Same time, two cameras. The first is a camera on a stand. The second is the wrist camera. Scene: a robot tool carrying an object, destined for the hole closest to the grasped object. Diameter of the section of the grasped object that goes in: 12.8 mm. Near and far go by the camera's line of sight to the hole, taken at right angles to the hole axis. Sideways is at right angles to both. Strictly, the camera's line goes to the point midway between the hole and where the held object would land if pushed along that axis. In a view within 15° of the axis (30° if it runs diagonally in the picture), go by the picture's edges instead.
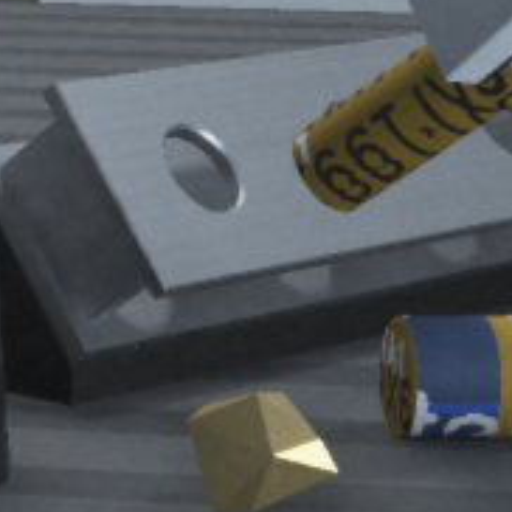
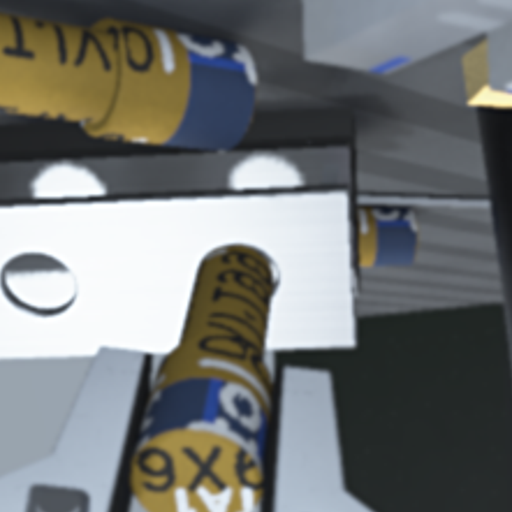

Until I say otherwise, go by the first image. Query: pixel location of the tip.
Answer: [328, 169]

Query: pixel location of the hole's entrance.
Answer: [203, 168]

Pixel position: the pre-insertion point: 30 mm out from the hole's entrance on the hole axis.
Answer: [350, 51]

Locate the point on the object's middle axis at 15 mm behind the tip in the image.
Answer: [408, 114]

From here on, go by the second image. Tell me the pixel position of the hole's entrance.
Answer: [240, 277]

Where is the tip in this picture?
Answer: [234, 278]

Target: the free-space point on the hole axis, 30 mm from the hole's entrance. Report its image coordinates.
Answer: [225, 377]

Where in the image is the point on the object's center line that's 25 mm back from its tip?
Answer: [218, 365]

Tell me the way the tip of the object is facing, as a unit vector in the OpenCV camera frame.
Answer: [0.06, -0.53, 0.84]

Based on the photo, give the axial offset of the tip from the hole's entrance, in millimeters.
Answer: 18.9

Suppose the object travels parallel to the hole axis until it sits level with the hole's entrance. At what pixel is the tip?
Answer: [243, 221]

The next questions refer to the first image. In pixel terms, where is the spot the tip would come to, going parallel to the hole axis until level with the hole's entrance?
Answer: [235, 241]

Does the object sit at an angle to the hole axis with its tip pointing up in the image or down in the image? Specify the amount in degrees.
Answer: 3° up

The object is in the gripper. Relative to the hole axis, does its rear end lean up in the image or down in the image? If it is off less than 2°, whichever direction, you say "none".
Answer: down

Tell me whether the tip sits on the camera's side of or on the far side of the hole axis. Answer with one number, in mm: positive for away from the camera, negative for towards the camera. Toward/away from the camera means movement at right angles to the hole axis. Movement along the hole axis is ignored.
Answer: -5.1

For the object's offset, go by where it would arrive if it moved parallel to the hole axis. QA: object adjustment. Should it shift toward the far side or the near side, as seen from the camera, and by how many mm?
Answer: Far side, 5.1 mm

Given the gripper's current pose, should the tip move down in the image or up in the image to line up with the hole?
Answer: up

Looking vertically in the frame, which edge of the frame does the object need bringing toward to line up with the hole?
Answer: The top edge
